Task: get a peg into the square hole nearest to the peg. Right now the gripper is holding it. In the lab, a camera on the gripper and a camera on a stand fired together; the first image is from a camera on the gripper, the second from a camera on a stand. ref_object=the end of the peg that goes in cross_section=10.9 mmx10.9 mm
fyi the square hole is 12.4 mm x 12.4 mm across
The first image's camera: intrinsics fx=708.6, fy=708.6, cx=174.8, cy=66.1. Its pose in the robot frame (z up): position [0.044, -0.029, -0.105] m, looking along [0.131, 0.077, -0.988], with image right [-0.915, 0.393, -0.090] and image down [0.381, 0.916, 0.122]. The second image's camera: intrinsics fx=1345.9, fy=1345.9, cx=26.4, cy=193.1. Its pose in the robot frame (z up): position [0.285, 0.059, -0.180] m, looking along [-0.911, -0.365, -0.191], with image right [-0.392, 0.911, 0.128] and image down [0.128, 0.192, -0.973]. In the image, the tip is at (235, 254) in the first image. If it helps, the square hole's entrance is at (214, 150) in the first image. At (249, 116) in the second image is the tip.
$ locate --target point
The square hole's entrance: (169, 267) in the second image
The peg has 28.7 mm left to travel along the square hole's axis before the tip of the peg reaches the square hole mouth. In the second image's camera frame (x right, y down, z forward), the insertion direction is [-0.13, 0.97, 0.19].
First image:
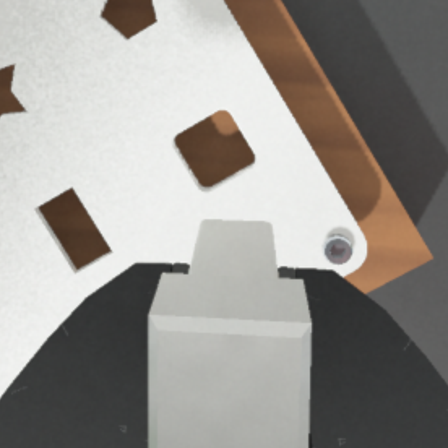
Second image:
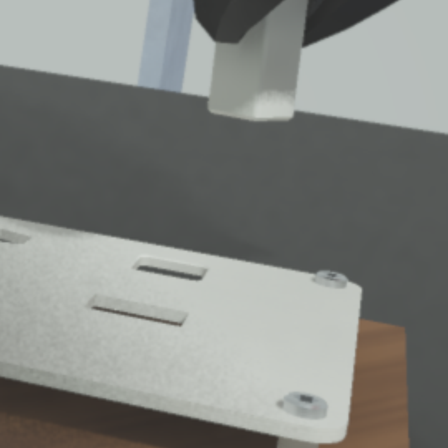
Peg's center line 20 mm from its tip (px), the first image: (232, 311)
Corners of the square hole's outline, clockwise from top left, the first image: (169, 138), (225, 106), (259, 162), (203, 194)
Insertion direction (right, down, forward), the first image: [0.09, -0.12, 0.99]
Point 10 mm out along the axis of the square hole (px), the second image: (178, 212)
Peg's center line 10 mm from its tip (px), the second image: (257, 57)
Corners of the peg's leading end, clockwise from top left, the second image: (210, 112), (244, 111), (289, 120), (255, 121)
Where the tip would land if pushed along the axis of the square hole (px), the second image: (223, 278)
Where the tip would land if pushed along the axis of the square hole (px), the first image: (236, 196)
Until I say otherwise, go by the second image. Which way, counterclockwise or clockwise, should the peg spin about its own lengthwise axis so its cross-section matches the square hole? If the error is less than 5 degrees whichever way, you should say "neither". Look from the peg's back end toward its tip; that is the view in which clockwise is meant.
Counterclockwise
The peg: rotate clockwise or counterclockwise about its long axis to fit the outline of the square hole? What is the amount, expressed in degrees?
31 degrees counterclockwise
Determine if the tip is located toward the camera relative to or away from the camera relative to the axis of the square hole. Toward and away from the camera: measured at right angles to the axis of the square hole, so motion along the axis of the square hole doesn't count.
Toward
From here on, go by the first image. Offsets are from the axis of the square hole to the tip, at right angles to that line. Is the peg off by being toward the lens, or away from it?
Away from the lens, 8 mm.
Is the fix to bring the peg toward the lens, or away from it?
Toward the lens, 8 mm.
